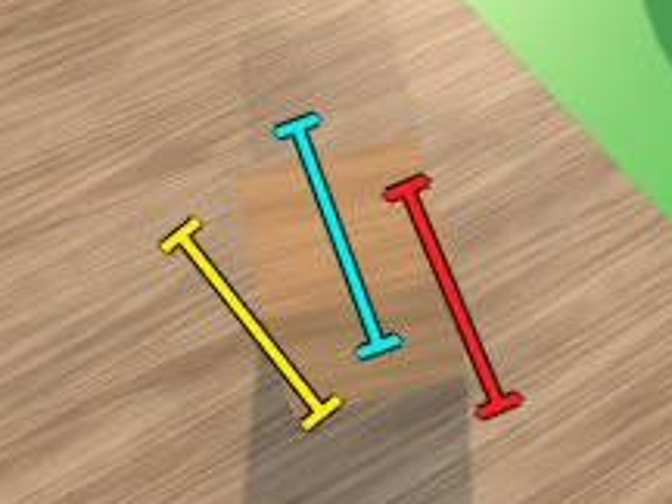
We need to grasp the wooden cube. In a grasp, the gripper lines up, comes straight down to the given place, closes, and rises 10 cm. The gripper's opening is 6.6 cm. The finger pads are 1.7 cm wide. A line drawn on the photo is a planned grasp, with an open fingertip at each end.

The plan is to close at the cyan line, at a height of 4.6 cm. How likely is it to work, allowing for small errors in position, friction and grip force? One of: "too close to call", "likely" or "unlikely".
unlikely
